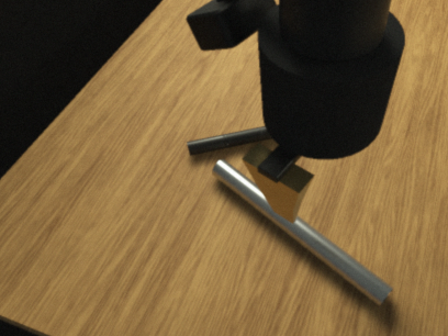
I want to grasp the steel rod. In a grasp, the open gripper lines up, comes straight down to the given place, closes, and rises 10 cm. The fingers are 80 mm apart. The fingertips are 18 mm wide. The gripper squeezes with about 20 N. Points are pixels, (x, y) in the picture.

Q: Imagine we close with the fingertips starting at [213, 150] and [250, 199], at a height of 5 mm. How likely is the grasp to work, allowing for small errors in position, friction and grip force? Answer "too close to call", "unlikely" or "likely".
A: unlikely
